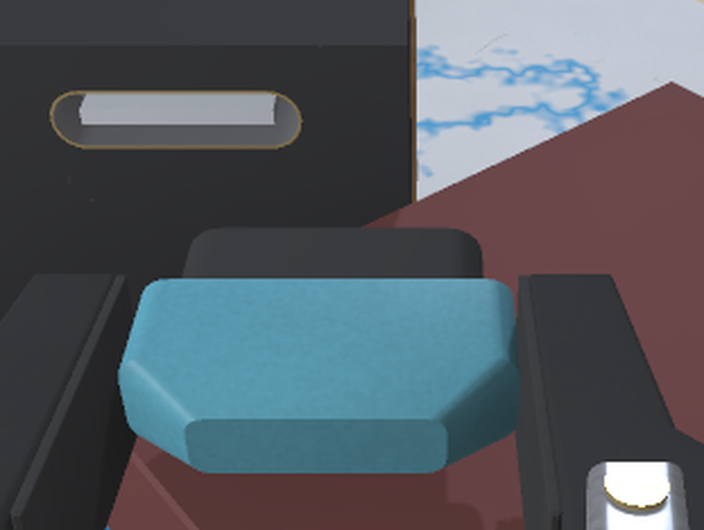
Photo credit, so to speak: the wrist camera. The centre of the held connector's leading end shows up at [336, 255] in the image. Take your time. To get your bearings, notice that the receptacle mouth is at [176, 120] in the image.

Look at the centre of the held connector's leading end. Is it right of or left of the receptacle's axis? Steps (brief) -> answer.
Leading end at [336, 255], receptacle at [176, 120]
Gap along the axis ≈ 32.7 mm
Pushed straight in, it lands at [351, 106]
Its miss has a component of 168.4 px right
Scale that way ≈ 7.49 px/mm
Offset = 168.4 / 7.49 = 22.5 mm
=> Right
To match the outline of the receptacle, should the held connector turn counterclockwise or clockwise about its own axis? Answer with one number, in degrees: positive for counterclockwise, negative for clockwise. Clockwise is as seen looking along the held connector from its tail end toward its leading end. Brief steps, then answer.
Across its leading end, its midline runs from [192, 255] to [479, 254]
Matched to the receptacle, that would run from [192, 255] to [479, 254]
So it's rolled about 0°
=> 0
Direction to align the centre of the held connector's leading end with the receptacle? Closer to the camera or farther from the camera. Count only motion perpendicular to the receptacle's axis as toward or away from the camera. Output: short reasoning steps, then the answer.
Leading end at [336, 255], receptacle at [176, 120]
Gap along the axis ≈ 32.7 mm
Pushed straight in, it lands at [351, 106]
Its miss has a component of 52.8 px closer to the camera
Scale that way ≈ 6.31 px/mm
Offset = 52.8 / 6.31 = 8.4 mm
=> Farther
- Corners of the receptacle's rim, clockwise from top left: [49, 93], [294, 93], [298, 146], [61, 146]
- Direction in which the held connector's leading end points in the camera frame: [0.00, -0.60, 0.80]
